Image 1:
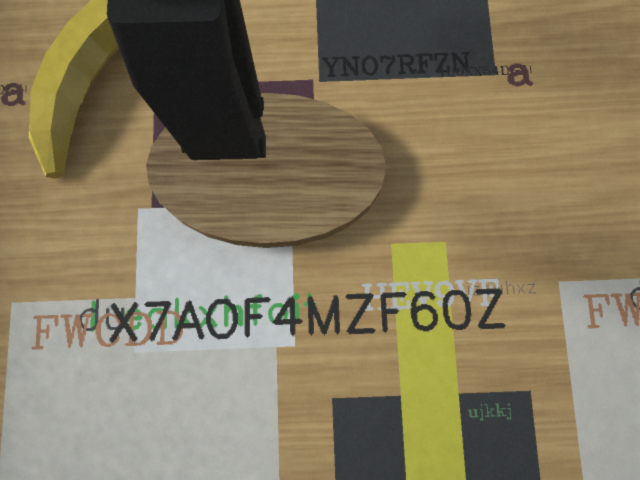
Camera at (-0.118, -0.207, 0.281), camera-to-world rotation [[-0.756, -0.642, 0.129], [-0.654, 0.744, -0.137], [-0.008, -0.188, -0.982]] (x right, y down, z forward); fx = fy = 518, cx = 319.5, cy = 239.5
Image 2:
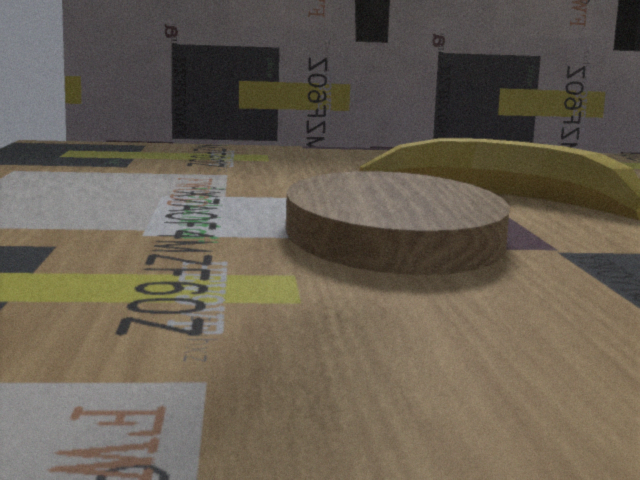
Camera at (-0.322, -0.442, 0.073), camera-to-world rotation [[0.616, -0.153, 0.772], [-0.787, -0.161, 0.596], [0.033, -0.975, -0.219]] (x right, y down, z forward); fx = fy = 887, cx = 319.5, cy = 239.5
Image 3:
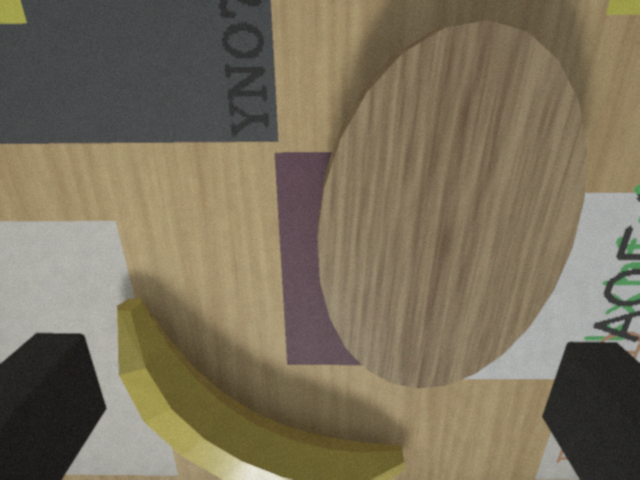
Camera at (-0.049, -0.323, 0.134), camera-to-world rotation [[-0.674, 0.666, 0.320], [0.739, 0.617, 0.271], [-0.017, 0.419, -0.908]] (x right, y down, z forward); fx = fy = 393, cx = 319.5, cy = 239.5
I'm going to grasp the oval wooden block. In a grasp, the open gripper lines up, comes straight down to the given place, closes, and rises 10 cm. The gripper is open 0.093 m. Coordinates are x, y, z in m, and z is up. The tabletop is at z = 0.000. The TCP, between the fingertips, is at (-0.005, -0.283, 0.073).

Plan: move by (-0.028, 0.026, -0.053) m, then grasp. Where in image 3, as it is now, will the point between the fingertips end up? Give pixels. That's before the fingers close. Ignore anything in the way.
(443, 249)

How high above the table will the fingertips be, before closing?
0.019 m

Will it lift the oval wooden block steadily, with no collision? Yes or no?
No

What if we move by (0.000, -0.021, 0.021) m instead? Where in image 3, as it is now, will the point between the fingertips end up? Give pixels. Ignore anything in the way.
(210, 407)

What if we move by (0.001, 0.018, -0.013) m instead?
(372, 379)
